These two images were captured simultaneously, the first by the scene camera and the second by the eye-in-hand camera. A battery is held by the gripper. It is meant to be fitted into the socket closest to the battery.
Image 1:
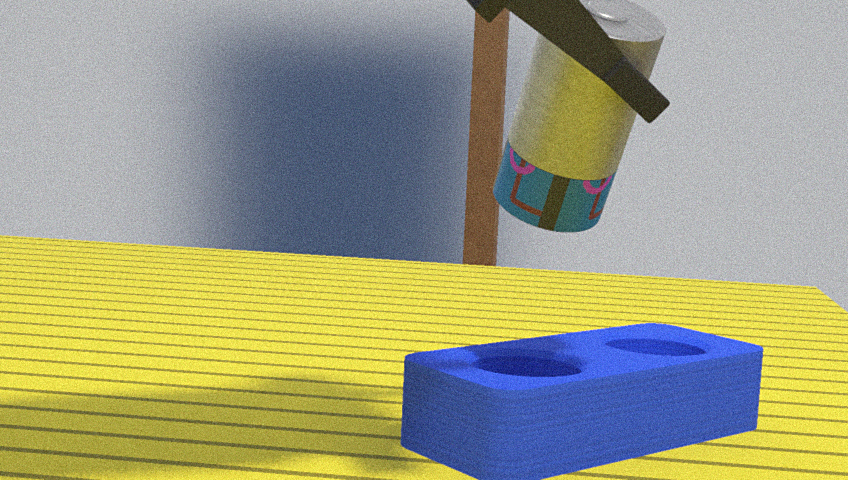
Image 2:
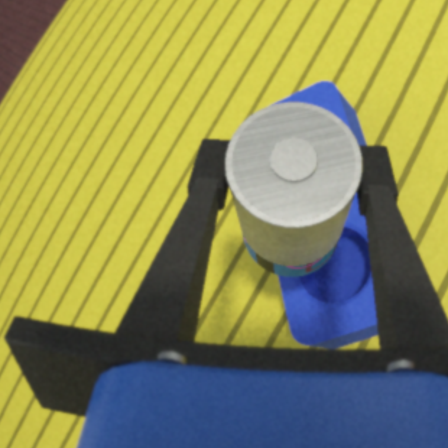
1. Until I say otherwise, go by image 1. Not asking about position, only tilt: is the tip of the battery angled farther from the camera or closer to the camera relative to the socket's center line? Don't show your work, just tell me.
Farther
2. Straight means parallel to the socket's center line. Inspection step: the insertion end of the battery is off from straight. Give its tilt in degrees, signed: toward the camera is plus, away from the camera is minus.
-24°
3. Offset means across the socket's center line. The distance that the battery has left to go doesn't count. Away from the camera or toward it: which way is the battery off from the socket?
toward
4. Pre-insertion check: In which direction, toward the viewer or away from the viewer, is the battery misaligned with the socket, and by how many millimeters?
Toward the viewer, 4 mm
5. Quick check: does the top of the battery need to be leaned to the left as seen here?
Yes.
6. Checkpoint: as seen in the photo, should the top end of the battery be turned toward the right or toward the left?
left
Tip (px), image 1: x=546, y=202
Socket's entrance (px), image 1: x=526, y=361
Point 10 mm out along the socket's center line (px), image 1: x=527, y=329
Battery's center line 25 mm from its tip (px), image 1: x=570, y=128
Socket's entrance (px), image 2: x=332, y=263
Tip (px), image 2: x=291, y=230
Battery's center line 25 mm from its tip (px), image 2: x=292, y=207
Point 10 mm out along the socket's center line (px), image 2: x=323, y=258
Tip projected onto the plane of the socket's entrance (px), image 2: x=344, y=260
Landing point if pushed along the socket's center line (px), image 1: x=536, y=365
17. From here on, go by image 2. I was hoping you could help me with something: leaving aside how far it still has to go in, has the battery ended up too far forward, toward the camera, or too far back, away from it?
forward
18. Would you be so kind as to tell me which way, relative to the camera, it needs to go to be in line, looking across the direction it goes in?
Away from the camera
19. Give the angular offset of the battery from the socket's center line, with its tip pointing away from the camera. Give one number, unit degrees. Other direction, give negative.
24
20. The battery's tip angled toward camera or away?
away
